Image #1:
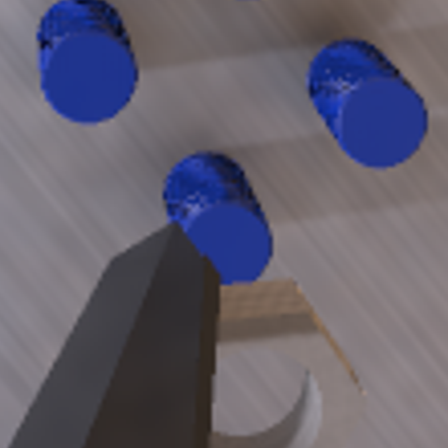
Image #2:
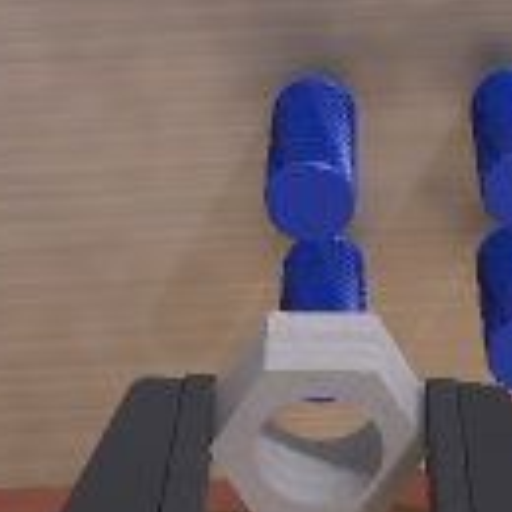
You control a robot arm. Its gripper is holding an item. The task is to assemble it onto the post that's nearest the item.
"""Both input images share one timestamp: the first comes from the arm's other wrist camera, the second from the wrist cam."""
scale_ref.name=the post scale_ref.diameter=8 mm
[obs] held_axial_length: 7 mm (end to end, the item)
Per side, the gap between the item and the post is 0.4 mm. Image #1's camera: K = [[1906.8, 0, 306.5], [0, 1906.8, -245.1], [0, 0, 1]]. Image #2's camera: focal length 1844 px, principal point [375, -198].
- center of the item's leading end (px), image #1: [242, 373]
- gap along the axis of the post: 27 mm
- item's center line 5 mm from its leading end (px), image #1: [252, 403]
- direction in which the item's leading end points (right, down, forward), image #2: [-0.01, -0.32, 0.95]
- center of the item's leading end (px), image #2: [320, 388]
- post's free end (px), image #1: [226, 248]
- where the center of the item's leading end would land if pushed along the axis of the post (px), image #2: [326, 188]
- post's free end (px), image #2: [310, 203]
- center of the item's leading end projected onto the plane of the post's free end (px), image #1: [202, 245]
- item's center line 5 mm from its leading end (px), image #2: [319, 434]
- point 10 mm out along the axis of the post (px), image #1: [241, 290]
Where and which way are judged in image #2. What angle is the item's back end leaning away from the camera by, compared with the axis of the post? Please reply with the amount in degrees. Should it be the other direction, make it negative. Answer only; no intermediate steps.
0
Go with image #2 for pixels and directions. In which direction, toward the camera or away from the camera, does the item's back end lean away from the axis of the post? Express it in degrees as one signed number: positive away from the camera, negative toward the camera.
0
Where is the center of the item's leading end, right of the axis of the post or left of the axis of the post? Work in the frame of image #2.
right
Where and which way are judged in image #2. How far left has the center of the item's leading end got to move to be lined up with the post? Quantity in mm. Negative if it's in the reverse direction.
1
